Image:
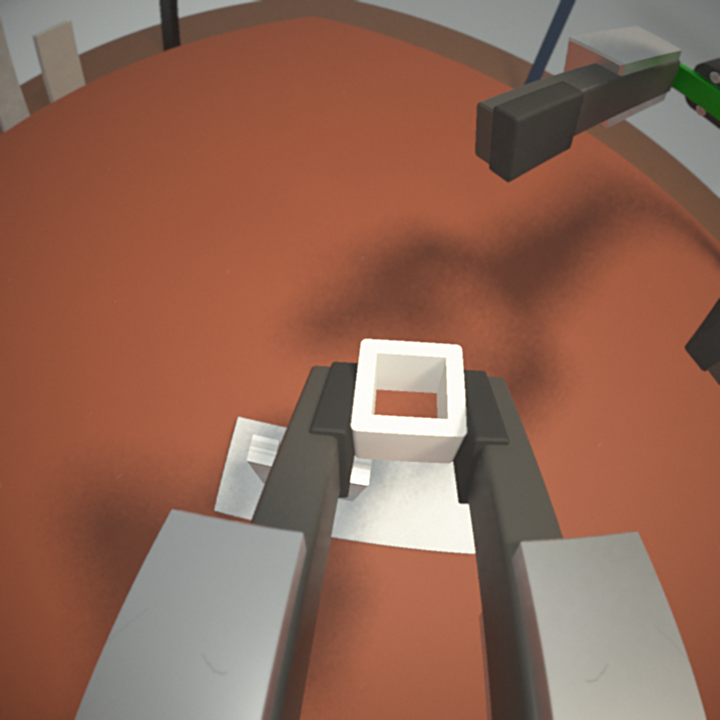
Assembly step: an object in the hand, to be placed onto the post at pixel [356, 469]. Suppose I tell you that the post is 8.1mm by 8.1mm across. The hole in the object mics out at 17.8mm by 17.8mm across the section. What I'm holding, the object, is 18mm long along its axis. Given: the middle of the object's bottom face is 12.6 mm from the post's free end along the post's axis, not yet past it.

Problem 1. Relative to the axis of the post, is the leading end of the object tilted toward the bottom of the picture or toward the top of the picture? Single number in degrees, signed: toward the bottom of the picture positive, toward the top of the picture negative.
7.9
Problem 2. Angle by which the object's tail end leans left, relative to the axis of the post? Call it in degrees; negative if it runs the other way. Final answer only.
9.1
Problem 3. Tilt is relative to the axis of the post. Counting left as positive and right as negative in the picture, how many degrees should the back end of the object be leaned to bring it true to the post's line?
-9.1°
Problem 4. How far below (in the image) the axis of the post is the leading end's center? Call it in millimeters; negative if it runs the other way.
-12.4
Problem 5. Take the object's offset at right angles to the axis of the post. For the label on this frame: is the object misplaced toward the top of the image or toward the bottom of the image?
Top
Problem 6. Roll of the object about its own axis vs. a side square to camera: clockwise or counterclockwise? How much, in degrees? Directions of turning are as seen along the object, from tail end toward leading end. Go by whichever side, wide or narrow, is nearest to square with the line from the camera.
Counterclockwise, 5.7°
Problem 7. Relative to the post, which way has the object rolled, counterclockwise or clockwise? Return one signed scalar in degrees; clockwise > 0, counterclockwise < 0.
-3.2
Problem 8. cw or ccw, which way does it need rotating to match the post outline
cw
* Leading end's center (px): (405, 418)
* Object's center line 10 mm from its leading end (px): (408, 400)
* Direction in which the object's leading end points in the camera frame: [-0.01, 0.57, 0.82]
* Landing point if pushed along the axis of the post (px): (396, 431)
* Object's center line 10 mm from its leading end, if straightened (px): (414, 405)
